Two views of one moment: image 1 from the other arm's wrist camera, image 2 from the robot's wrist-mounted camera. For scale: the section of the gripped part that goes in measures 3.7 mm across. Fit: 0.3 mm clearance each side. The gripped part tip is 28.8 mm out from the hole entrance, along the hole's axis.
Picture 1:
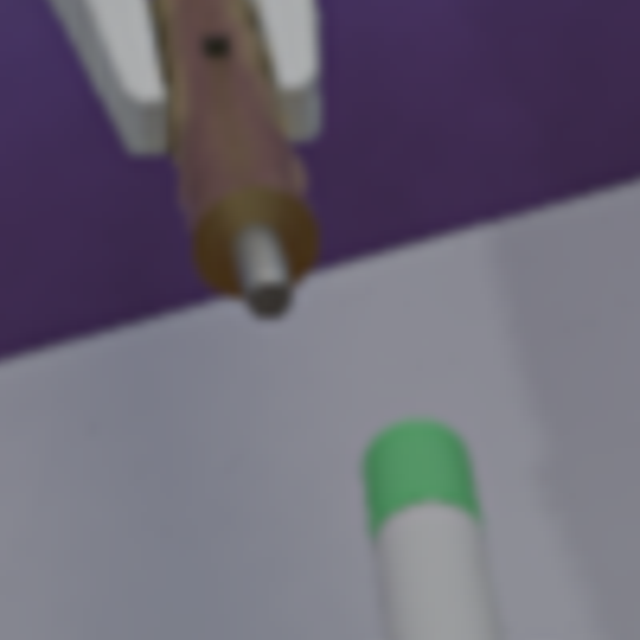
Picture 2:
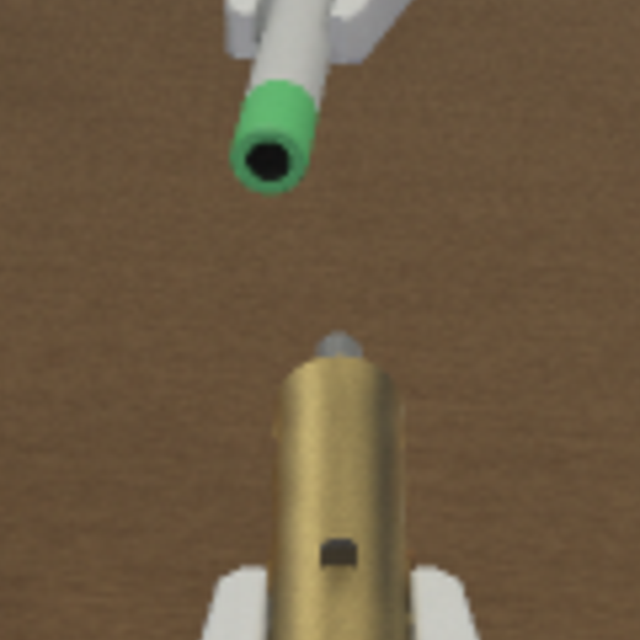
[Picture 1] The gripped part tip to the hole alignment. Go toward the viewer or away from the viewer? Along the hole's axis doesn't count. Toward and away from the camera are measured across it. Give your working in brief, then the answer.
Picture 1: tip at x=270, y=300, hole at x=415, y=462
Picture 2: tip at x=338, y=352, hole at x=268, y=161
Let g be the gap along the axis, d the offset away from picture 1's camera, and s the offset to the right in picture 1
s ≈ -8.9 mm
In picture 1 it looks 13.8 mm out along the axis: 0.54 g - 0.84 d - 0.04 s = 13.8
In picture 2 it looks 13.9 mm out along the axis: 0.45 g + 0.88 d + 0.15 s = 13.9
Solving: g = 28.9 mm, d = 2.6 mm
Answer: Toward
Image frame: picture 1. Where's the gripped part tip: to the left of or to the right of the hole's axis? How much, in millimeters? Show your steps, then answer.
Tip at x=270, y=300, hole at x=415, y=462
Gap along the axis ≈ 28.8 mm
Pushed straight in, it lands at x=286, y=508
Its miss has a component of 133.6 px to the left
Scale that way ≈ 15.01 px/mm
Offset = 133.6 / 15.01 = 8.9 mm
Answer: 8.9 mm left
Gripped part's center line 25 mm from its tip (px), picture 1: x=234, y=158
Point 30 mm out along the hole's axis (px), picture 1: x=382, y=251
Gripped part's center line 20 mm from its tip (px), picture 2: x=339, y=489
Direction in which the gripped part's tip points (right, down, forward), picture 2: [0.05, -0.50, 0.86]
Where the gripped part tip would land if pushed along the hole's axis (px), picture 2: x=363, y=192
